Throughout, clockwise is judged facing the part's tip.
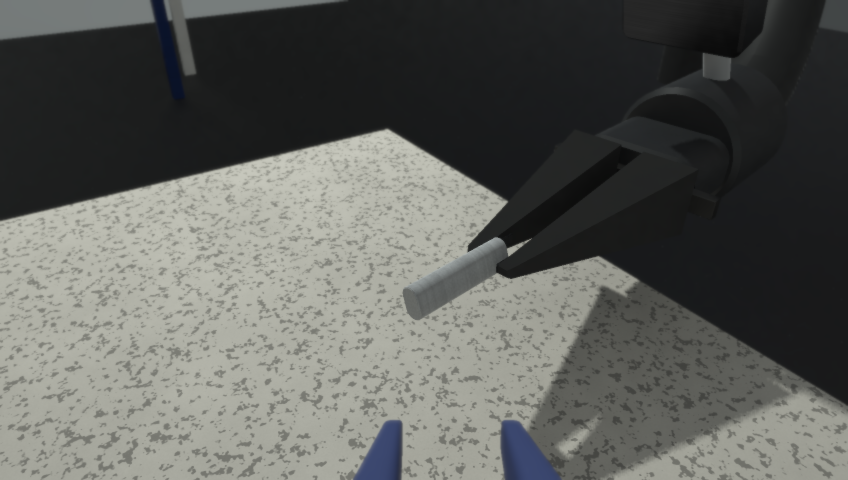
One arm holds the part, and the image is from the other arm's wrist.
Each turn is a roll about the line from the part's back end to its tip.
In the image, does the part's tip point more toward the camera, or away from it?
toward
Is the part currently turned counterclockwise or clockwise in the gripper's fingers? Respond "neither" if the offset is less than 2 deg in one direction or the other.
counterclockwise
